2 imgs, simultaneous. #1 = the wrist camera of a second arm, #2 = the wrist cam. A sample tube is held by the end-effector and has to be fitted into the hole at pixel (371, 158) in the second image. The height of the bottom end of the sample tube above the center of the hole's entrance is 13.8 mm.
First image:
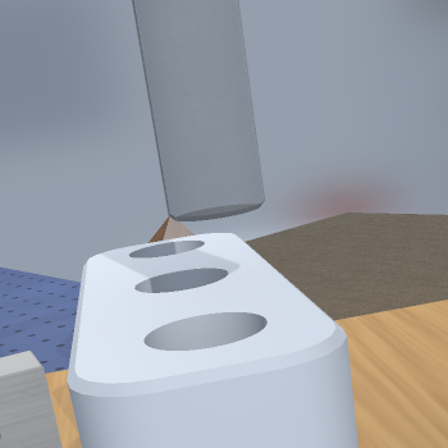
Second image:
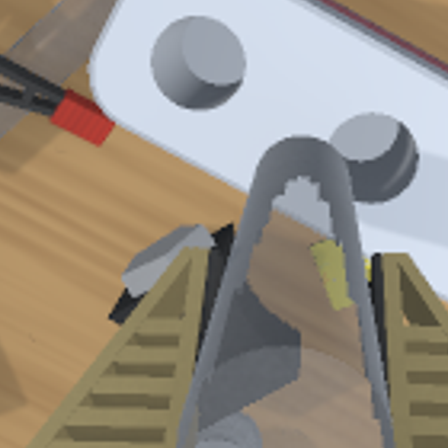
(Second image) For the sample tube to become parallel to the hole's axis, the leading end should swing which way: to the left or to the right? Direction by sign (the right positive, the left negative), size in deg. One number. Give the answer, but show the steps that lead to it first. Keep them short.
Leading end at [302, 181]
50 mm back along its center line: [295, 280]
If it were straight, that would be at [295, 280]
The difference has a component of 0.0 px to the left
At about 7.78 px/mm, that's 0.0 / 7.78 = 0.0 mm
Its tail end leans asin(0.0 / 50) = 0° that way
Answer: 0
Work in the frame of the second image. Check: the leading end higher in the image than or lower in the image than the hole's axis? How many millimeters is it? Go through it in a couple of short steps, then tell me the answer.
Leading end at [302, 181], hole at [371, 158]
Gap along the axis ≈ 13.8 mm
Pushed straight in, it lands at [303, 164]
Its miss has a component of 5.4 px toward the bottom of the picture
Scale that way ≈ 4.7 px/mm
Offset = 5.4 / 4.7 = 1.1 mm
Answer: lower, 1.1 mm
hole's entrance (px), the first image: [181, 280]
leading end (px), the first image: [217, 212]
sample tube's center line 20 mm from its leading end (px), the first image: [200, 99]
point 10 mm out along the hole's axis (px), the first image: [173, 231]
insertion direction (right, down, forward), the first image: [0.15, 0.94, 0.32]
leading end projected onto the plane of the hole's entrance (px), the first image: [228, 284]
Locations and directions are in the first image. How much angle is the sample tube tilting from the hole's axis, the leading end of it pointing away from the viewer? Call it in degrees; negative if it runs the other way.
0
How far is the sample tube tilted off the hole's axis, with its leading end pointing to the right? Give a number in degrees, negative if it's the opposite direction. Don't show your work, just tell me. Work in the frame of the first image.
0
